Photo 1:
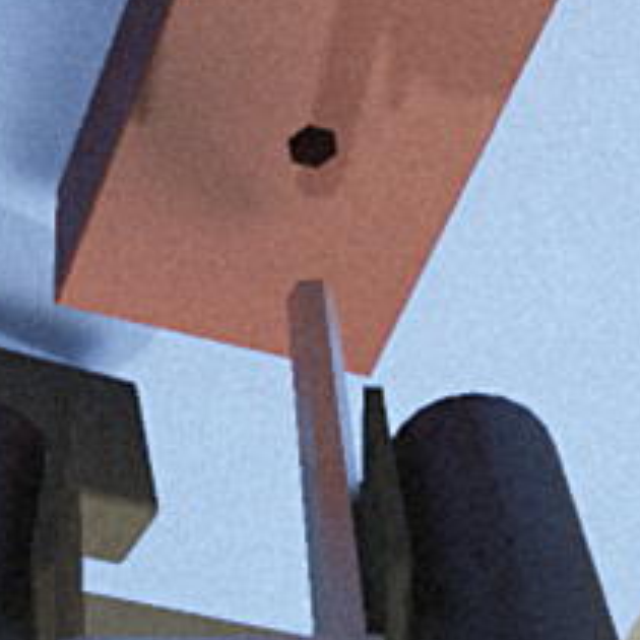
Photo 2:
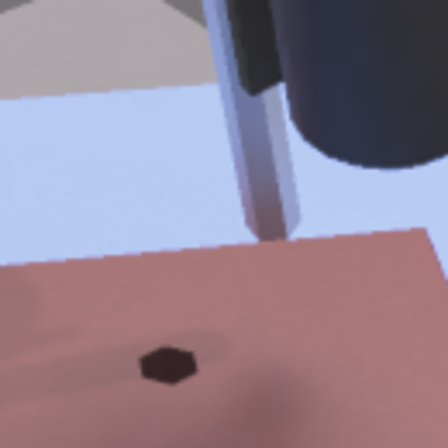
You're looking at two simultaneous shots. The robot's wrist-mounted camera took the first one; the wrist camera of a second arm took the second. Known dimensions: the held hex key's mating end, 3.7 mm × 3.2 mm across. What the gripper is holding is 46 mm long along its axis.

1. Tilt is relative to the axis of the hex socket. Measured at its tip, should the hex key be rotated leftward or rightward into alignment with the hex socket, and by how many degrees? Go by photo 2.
Leftward, 9°
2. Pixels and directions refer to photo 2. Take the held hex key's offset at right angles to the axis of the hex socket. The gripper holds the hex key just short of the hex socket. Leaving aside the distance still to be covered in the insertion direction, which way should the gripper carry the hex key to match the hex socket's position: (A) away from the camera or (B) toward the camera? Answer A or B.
B
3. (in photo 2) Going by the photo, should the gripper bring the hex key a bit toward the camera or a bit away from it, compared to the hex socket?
A bit toward the camera, 3 mm.
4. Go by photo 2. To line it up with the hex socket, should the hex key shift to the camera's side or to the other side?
the camera's side
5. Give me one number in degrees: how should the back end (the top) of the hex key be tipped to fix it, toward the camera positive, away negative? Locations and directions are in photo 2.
-9°
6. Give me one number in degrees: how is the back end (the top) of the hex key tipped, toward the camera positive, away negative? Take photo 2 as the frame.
+9°
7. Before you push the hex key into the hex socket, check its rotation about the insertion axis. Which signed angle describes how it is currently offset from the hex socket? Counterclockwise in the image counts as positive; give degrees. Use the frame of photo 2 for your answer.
+19°
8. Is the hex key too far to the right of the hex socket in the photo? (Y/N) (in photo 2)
Y
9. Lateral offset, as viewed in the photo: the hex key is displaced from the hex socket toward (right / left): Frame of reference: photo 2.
Right
